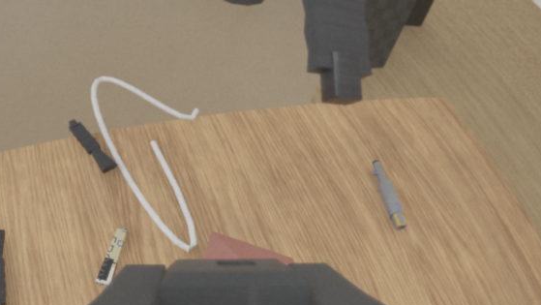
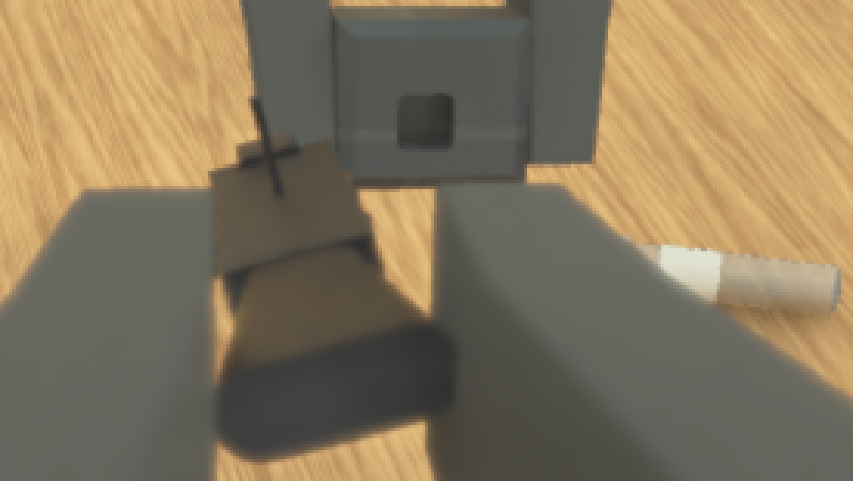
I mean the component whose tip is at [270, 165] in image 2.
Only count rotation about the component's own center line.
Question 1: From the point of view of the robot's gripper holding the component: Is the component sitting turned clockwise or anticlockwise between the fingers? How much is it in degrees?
anticlockwise, 14.5 deg

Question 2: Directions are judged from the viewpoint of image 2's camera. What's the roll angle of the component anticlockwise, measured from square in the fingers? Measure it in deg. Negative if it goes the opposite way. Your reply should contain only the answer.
14.5

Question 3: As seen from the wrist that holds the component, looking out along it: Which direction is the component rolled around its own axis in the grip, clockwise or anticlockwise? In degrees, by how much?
anticlockwise, 14.5 deg
